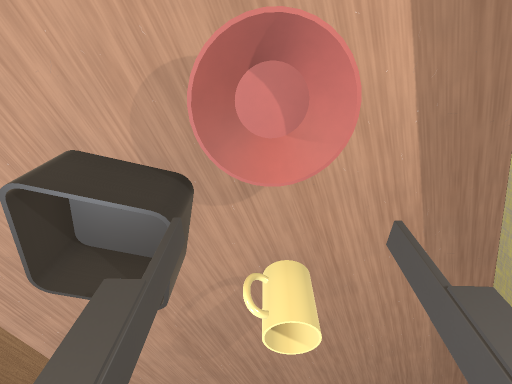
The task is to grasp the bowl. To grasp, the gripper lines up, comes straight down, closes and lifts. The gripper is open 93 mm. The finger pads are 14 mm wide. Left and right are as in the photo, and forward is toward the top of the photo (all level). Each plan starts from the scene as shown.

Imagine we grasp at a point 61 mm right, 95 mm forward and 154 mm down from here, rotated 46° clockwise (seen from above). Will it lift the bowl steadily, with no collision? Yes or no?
No

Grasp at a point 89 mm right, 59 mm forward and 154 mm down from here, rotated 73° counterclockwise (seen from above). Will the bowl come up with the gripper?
No.
